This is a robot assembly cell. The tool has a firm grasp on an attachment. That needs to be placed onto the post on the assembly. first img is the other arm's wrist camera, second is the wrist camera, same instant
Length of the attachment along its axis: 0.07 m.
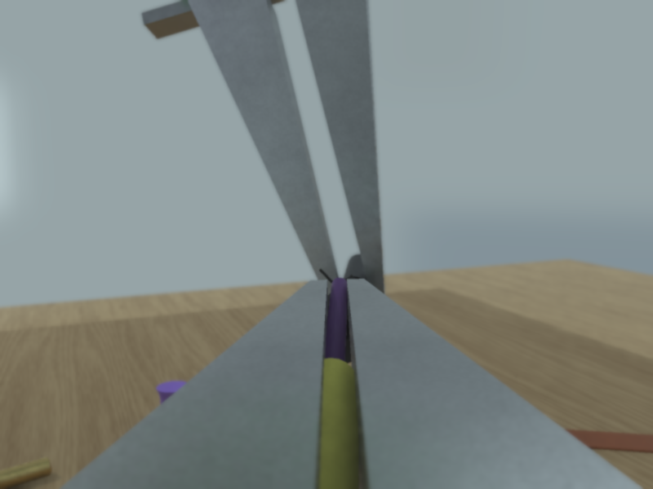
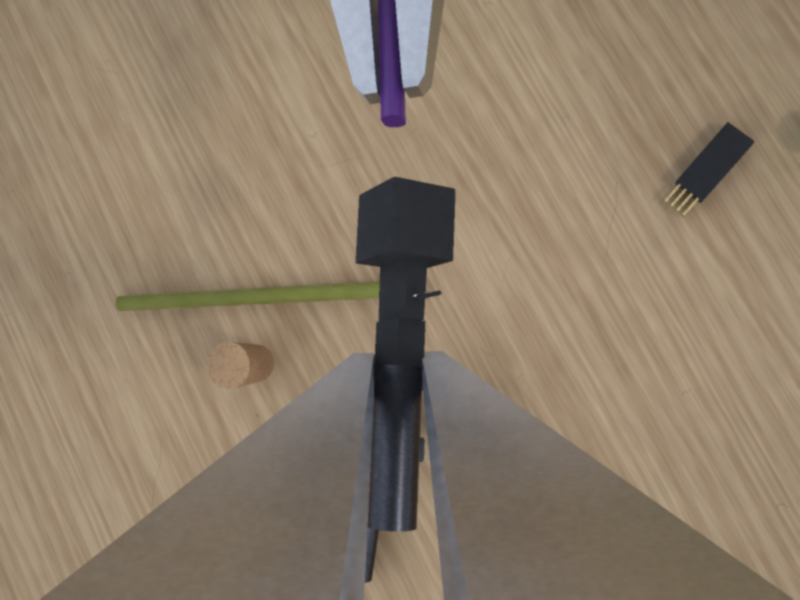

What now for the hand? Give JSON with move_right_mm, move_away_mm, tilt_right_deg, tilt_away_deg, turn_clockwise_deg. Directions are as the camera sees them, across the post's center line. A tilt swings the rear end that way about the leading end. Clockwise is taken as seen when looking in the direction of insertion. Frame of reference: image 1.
{"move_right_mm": -2.5, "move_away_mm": -15.2, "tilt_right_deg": -4, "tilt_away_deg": 1, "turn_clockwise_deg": -42}
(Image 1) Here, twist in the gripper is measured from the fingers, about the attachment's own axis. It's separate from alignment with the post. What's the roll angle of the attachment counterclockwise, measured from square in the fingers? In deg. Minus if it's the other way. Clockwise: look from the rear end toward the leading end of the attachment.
-27.8
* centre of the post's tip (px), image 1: (339, 289)
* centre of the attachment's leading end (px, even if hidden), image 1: (346, 329)
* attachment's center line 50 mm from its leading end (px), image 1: (357, 280)
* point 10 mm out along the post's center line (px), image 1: (340, 279)
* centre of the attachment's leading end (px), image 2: (406, 191)
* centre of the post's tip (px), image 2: (393, 121)
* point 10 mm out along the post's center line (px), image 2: (394, 170)
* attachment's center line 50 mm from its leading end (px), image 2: (395, 426)
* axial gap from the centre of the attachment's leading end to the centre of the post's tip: 10 mm
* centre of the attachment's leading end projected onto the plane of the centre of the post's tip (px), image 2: (405, 147)
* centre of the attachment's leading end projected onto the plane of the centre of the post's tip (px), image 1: (345, 341)
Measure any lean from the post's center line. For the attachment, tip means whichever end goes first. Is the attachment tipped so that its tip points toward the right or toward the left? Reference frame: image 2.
Its tip points toward the right.
